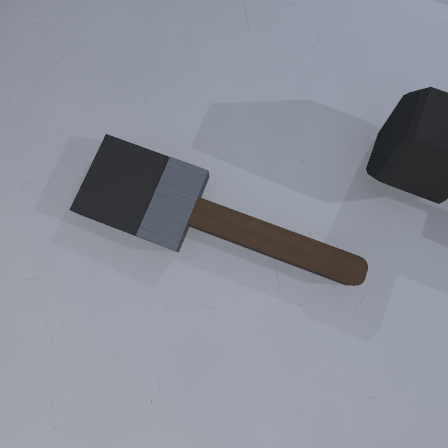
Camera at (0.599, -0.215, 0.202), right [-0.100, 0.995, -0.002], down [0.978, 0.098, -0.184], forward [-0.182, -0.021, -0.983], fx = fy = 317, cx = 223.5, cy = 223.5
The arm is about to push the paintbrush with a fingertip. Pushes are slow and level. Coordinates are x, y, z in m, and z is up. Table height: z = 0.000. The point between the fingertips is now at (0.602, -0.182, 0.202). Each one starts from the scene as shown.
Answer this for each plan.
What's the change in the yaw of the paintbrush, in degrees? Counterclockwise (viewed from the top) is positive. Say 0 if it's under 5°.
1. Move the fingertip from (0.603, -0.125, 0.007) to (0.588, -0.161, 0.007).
0
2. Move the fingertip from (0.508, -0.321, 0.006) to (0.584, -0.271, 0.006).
22
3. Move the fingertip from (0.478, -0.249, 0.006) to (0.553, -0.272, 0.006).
20
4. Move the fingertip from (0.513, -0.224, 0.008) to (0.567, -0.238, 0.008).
-8
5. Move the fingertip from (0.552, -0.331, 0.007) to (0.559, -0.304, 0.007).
0
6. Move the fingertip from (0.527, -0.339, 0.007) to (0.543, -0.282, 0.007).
0
